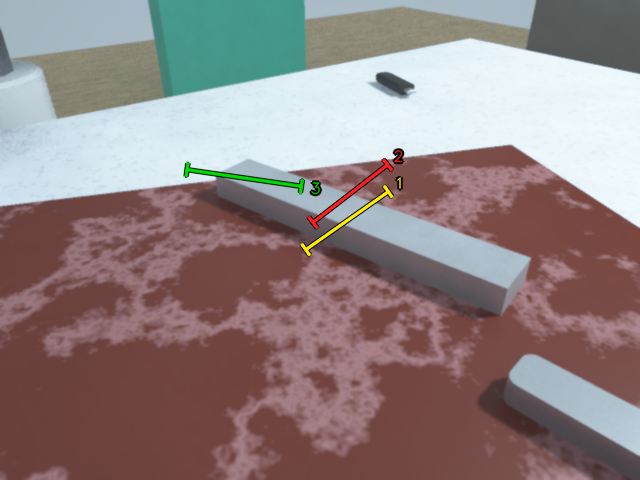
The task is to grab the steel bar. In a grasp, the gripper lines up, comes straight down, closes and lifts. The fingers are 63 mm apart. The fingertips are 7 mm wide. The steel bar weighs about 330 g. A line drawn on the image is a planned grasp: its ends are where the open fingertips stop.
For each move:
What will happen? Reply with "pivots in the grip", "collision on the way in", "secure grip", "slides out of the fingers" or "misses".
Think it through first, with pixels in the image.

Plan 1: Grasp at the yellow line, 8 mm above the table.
Open fingertips: (305, 249) and (388, 191)
Way in: clear.
The fingers overlap it by 5 mm from their tips.
Width at the pads: 22 mm
Once gripped, the pads press on it head-on.
Weight: about 330 g
Center of mass: (350, 222), 0 mm horizontally from the middle of where it's gripped
The pads can hold that.
Answer: secure grip
